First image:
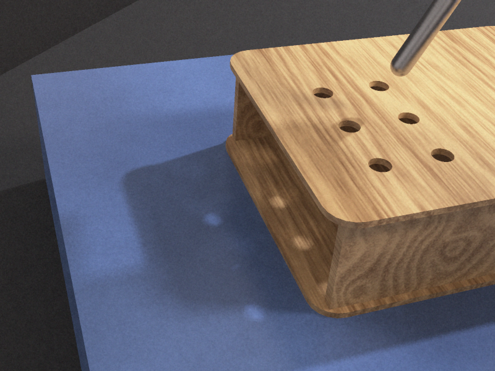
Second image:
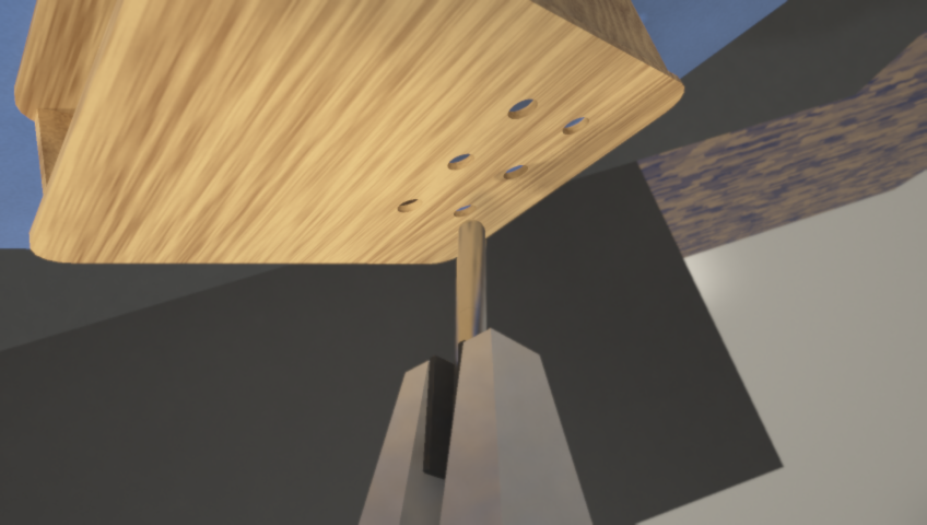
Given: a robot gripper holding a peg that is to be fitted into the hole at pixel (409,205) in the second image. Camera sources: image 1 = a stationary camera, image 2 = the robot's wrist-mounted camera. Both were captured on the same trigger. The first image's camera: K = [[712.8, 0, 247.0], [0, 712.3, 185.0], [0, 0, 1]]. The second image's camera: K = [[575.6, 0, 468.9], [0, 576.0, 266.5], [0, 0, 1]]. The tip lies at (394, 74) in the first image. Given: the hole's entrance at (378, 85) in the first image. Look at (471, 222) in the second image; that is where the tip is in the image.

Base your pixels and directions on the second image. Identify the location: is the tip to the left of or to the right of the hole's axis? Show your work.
Tip at (471, 222), hole at (409, 205)
Gap along the axis ≈ 10.4 mm
Pushed straight in, it lands at (455, 178)
Its miss has a component of 52.1 px to the right
Scale that way ≈ 4.74 px/mm
Offset = 52.1 / 4.74 = 11.0 mm
Final answer: right
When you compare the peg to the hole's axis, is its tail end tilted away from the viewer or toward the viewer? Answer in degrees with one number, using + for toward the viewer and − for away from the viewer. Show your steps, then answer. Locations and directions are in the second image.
If it were straight, the peg would be seen about 69° from end-on
It's seen about 48° from end-on
Its tail end leans 69 - 48 = 21° toward the viewer, so its tip points away from the viewer
Final answer: +21
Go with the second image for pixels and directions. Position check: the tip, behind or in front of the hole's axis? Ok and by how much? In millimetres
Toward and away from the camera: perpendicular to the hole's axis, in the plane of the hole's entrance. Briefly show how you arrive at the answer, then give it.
The second image: tip at (471, 222), hole at (409, 205)
The first image: tip at (394, 74), hole at (378, 85)
Let g be the gap along the axis, d the offset away from the second image's camera, and s the offset to the right in the second image
s ≈ 11.0 mm
In the second image it looks 7.0 mm out along the axis: 0.91 g + 0.42 d - 0.02 s = 7.0
In the first image it looks 3.4 mm across the axis (right is positive): -0.99 d - 0.16 s = 3.4
Solving: g = 10.3 mm, d = -5.2 mm
Final answer: in front, 5.2 mm
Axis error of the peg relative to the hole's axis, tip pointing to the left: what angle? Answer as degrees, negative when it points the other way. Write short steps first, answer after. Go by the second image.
Tip at (471, 222)
20 mm back along its center line: (471, 305)
If it were straight, that would be at (505, 314)
The difference has a component of 30.2 px to the left
At about 5.38 px/mm, that's 30.2 / 5.38 = 5.6 mm
Its tail end leans asin(5.6 / 20) = 16° that way, so its tip points to the right
Final answer: -16
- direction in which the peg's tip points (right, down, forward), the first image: [-0.49, 0.76, 0.43]
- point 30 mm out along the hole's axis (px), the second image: (453, 336)
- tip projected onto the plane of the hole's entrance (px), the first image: (387, 109)
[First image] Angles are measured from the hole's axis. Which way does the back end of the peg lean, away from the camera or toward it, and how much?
Away from the camera, 14 degrees.
